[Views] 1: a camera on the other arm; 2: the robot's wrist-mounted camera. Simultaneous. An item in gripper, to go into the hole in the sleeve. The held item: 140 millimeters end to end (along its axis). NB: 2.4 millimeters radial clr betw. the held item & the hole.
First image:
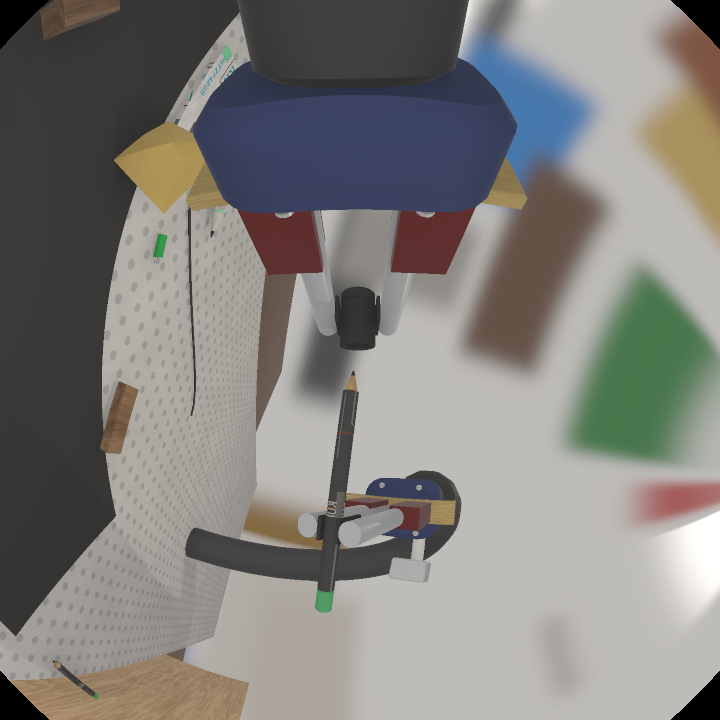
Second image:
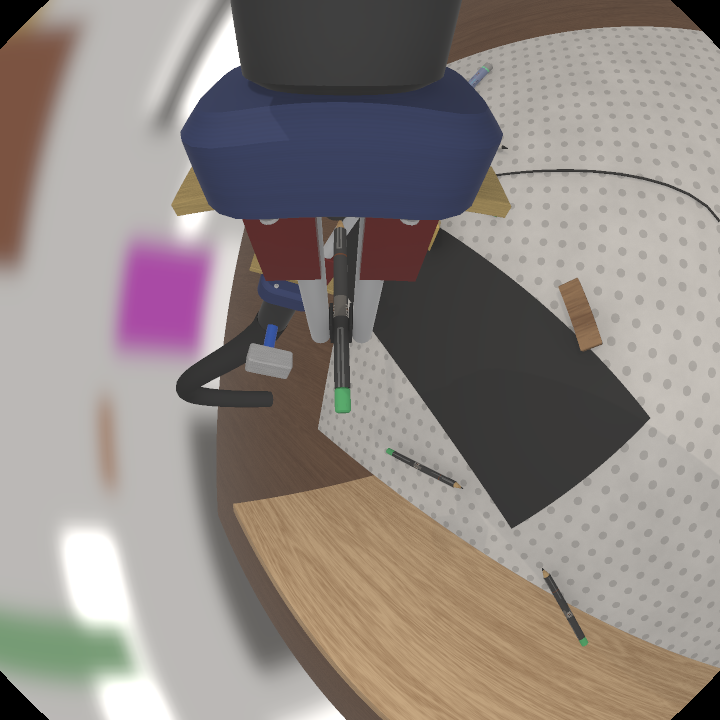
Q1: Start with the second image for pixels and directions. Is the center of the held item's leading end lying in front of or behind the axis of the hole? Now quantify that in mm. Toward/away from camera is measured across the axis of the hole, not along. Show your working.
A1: The second image: leading end at [340, 218], hole at [336, 210]
The first image: leading end at [353, 371], hole at [357, 346]
Let g be the gap along the axis, d the offset away from the second image's camera, and s the offset to the right in the second image
s ≈ 3.0 mm
In the second image it looks 6.3 mm out along the axis: 0.53 g + 0.85 d - 0.01 s = 6.3
In the first image it looks 14.3 mm out along the axis: 0.97 g - 0.21 d + 0.1 s = 14.3
Solving: g = 14.1 mm, d = -1.4 mm
Answer: In front, 1.4 mm

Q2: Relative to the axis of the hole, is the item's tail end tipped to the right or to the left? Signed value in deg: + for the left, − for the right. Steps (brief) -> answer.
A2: Leading end at [340, 218]
50 mm back along its center line: [340, 273]
If it were straight, that would be at [339, 262]
The difference has a component of 1.2 px to the right
At about 1.56 px/mm, that's 1.2 / 1.56 = 0.8 mm
Its tail end leans asin(0.8 / 50) = 1° that way, so its leading end points to the left
Answer: -1

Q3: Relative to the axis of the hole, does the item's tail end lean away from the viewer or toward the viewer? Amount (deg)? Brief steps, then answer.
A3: If it were straight, the item would be seen about 34° from end-on
It's seen about 47° from end-on
Its tail end leans 47 - 34 = 13° away from the viewer, so its leading end points toward the viewer
Answer: Away, 13 deg
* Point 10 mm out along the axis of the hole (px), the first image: [357, 363]
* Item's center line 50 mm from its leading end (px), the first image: [342, 457]
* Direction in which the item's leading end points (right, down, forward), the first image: [0.12, -0.92, 0.38]
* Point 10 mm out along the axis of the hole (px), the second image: [336, 217]
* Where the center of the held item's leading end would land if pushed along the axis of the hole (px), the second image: [340, 209]
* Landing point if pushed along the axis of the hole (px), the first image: [353, 347]

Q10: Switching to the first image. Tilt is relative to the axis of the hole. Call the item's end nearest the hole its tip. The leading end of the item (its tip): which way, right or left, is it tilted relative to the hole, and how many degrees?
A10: Right, 6°

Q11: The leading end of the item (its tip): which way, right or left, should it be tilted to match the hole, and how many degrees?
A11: Left, 6°
